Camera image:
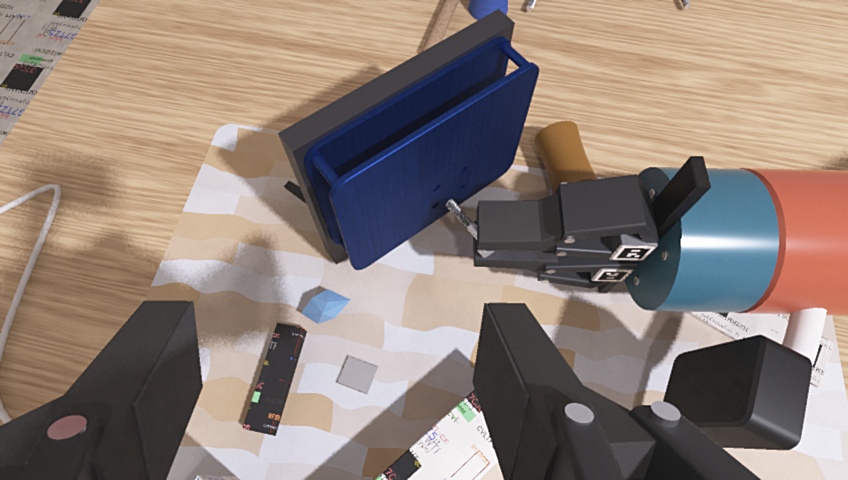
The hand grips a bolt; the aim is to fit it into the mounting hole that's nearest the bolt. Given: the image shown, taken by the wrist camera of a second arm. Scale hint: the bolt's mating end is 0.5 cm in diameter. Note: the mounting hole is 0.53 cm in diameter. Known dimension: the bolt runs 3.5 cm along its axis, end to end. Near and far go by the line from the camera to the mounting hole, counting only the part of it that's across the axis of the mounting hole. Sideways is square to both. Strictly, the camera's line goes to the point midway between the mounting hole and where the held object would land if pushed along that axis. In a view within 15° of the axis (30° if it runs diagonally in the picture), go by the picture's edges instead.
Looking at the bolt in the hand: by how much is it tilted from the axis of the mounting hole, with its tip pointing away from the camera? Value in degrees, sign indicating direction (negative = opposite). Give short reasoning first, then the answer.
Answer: Tip at (449, 202)
20 mm back along its center line: (473, 229)
If it were straight, that would be at (473, 229)
The difference has a component of 0.1 px further from the camera
At about 0.57 px/mm, that's 0.1 / 0.57 = 0.2 mm
Its rear end leans asin(0.2 / 20) = 1° that way, so its tip points nearer to the camera
Answer: -1
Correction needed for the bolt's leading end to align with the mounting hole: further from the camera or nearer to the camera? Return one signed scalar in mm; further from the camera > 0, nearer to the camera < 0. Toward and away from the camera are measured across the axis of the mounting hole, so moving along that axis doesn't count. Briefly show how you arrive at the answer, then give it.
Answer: Tip at (449, 202), mounting hole at (436, 188)
Gap along the axis ≈ 10.9 mm
Pushed straight in, it lands at (436, 188)
Its miss has a component of 0.0 px further from the camera
Scale that way ≈ 0.74 px/mm
Offset = 0.0 / 0.74 = 0.0 mm
Answer: 0.0
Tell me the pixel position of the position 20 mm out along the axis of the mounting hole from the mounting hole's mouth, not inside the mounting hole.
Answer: (460, 214)
